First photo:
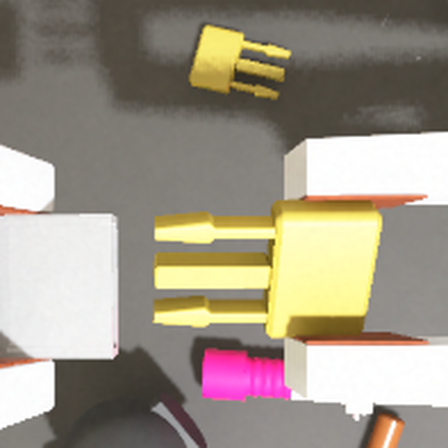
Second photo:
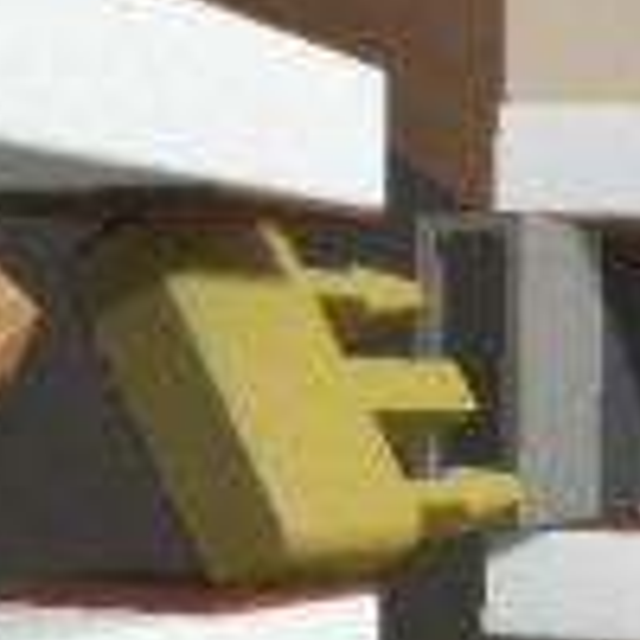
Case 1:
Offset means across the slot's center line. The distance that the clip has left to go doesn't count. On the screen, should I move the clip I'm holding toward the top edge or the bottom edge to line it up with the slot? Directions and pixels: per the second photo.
top

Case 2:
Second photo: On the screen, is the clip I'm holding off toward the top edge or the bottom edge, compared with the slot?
bottom

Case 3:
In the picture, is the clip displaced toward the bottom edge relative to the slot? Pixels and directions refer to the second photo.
Yes

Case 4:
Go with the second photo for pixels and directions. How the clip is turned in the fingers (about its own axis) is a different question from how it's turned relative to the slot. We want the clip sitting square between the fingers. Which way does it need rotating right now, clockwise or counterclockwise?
It needs rotating clockwise, by 30.0°.

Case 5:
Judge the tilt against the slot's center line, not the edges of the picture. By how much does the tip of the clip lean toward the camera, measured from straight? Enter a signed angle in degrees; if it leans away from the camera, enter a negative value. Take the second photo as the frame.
5.1°

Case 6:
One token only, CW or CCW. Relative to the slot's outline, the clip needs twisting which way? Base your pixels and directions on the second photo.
CW

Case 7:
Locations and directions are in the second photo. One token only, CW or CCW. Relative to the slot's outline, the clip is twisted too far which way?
CCW

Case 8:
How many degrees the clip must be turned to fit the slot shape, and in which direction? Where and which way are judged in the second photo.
30.0° clockwise
